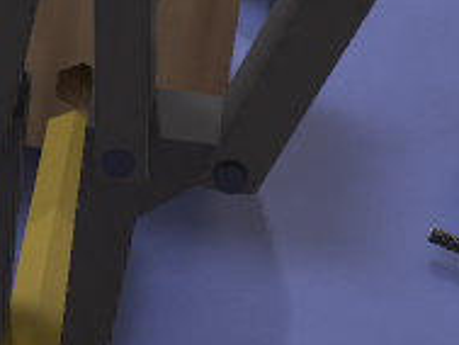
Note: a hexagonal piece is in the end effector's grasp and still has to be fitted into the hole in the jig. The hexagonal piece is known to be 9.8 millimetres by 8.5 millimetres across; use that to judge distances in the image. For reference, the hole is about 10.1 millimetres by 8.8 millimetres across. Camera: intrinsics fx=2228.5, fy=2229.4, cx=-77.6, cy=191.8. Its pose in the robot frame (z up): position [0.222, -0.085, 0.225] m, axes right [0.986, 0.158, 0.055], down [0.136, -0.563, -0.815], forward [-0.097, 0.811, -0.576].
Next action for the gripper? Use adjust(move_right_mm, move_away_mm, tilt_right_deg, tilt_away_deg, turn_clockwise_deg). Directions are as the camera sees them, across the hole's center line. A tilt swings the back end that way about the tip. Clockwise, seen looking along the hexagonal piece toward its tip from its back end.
adjust(0.0, 0.0, 0, 0, 0)
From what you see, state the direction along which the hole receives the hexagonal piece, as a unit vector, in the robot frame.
[0.00, 1.00, 0.00]
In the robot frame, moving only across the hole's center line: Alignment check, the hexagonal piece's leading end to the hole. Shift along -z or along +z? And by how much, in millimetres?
0 mm
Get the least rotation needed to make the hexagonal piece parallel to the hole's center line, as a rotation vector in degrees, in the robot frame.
[0, 0, 0]
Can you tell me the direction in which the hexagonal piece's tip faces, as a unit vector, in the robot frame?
[0.00, 1.00, 0.00]
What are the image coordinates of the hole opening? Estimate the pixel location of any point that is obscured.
(81, 87)
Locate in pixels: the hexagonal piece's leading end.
(72, 135)
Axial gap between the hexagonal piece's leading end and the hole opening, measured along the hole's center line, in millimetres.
15 mm
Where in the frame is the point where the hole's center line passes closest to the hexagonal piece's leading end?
(72, 135)
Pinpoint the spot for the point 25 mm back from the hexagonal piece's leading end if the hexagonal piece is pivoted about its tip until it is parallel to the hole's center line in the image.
(56, 220)
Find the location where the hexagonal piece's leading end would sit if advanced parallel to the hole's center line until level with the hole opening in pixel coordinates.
(81, 87)
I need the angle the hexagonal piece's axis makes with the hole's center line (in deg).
0
